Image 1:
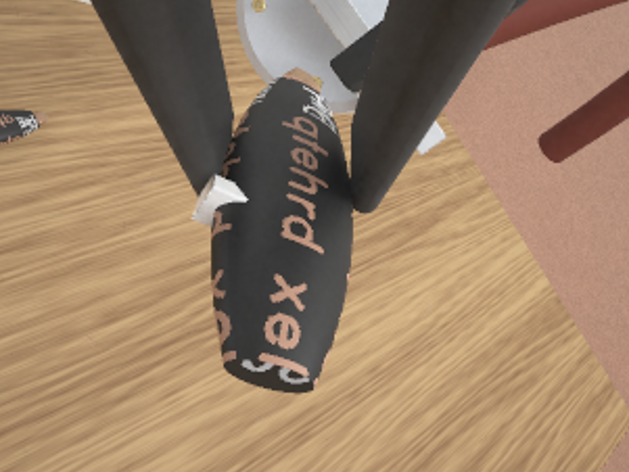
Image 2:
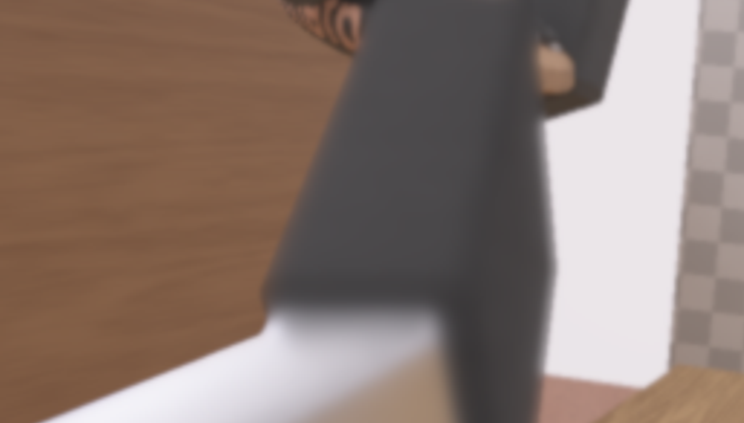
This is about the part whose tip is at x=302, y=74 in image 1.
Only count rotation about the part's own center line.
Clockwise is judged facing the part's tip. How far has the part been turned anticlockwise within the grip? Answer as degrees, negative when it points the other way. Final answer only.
27.1
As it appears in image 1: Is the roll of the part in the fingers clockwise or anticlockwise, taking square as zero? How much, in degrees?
clockwise, 27.1°
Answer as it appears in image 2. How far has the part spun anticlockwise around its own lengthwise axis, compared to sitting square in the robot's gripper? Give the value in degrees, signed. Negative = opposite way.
27.1
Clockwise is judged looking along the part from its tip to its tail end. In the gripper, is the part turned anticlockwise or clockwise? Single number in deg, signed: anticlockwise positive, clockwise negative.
27.1
